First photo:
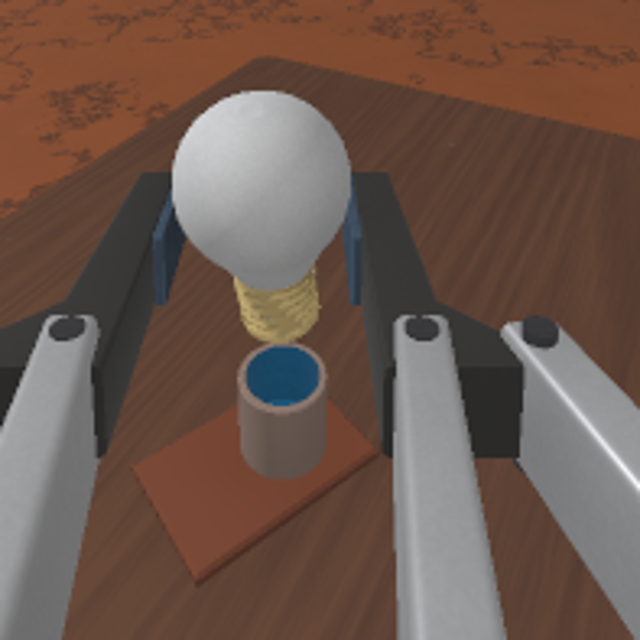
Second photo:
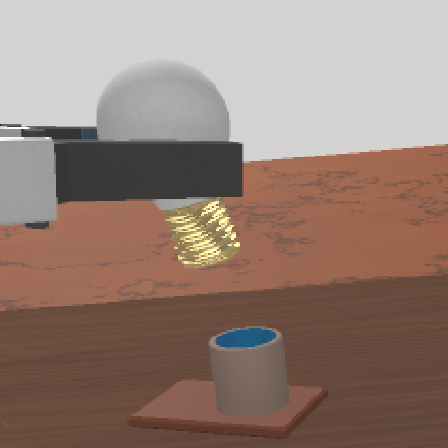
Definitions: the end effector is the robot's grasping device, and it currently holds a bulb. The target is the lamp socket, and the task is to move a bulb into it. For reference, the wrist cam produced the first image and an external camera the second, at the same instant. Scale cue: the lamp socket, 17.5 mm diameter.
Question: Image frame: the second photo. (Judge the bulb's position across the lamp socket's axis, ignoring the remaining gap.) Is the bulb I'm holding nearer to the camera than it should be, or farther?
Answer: It's nearer than it should be.
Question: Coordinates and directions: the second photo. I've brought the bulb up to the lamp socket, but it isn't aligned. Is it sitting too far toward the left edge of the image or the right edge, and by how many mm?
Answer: The left edge, 6.4 mm
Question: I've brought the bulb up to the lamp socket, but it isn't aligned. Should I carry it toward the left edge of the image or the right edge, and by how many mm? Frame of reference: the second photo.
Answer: The right edge, 6.4 mm
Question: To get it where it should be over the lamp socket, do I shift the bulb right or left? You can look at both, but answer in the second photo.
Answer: right
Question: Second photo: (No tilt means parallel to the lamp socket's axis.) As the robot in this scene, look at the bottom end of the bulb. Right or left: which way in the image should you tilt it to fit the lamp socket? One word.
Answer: left
